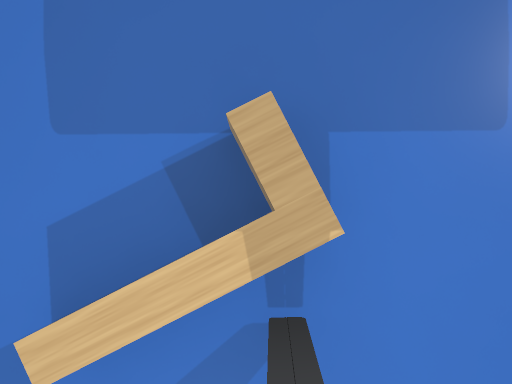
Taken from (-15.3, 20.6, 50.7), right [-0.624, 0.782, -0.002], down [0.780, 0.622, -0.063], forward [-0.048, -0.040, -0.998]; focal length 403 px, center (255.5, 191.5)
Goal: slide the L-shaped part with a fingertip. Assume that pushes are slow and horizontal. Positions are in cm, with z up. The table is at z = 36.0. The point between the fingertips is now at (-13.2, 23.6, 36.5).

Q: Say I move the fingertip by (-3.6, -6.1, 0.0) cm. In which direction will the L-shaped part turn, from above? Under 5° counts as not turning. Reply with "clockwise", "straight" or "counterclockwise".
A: counterclockwise

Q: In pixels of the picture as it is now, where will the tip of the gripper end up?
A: (215, 133)

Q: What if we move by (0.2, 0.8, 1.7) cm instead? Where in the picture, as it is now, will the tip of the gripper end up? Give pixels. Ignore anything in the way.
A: (307, 358)
